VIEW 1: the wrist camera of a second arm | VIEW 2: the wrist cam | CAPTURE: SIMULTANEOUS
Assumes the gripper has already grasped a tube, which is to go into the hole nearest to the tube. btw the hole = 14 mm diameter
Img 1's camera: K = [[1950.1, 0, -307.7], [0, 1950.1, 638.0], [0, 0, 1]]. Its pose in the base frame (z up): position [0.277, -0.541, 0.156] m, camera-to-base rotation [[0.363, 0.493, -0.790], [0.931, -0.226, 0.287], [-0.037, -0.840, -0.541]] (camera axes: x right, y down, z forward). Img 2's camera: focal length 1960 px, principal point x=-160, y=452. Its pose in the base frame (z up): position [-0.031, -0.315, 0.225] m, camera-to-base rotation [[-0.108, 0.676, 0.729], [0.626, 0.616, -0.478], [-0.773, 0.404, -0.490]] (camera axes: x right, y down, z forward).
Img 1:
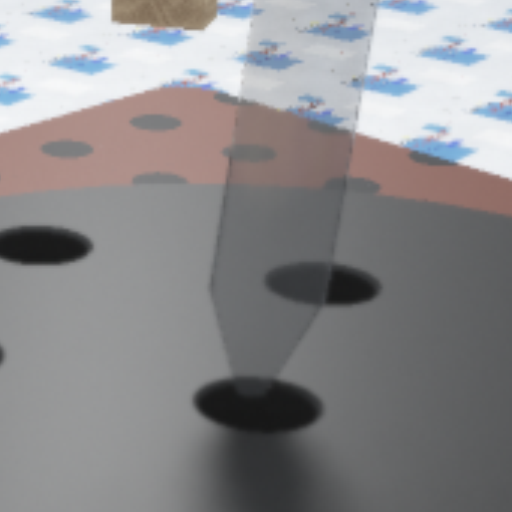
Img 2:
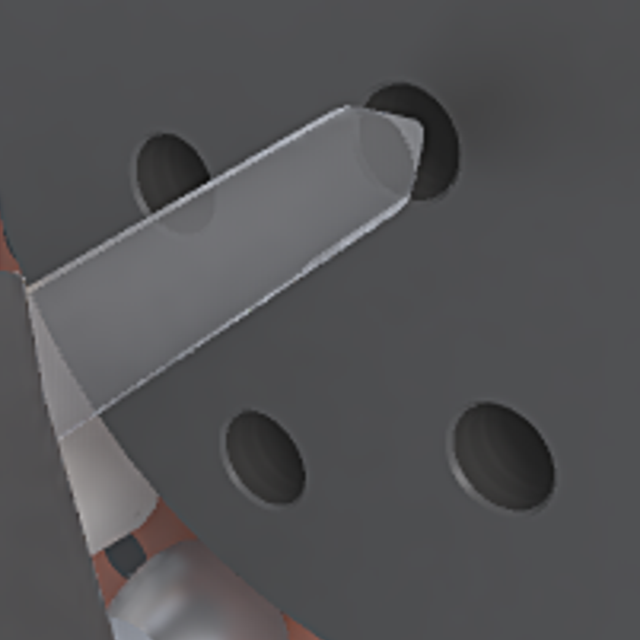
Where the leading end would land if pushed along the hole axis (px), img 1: x=250, y=396
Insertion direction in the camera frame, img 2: [0.77, -0.40, 0.49]
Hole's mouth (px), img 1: x=257, y=404
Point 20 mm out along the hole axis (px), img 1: x=278, y=246
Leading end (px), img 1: x=250, y=392
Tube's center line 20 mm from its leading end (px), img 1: x=278, y=227
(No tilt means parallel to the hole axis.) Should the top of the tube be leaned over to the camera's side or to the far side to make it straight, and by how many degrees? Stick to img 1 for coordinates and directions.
To the camera's side, 10 degrees.
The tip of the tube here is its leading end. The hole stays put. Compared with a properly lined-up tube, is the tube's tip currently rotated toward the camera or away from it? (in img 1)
The tip is rotated 10° toward the camera.
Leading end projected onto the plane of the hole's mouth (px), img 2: x=413, y=131
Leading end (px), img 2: x=410, y=133
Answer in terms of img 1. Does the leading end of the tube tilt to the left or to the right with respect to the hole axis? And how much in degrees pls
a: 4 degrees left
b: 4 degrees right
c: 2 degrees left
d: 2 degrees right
c
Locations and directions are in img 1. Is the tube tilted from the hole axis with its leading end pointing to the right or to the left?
Left
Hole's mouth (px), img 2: x=404, y=144
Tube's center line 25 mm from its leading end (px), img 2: x=298, y=202
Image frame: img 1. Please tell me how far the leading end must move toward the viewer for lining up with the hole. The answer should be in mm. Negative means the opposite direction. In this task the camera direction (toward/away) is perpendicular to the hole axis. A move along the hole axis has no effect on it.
2.0
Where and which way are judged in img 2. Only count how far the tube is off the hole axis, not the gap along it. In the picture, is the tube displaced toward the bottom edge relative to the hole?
No
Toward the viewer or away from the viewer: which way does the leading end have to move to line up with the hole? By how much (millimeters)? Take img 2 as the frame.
2.0 mm away
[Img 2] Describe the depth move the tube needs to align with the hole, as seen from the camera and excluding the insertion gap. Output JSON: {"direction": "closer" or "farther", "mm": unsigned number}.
{"direction": "farther", "mm": 2.0}
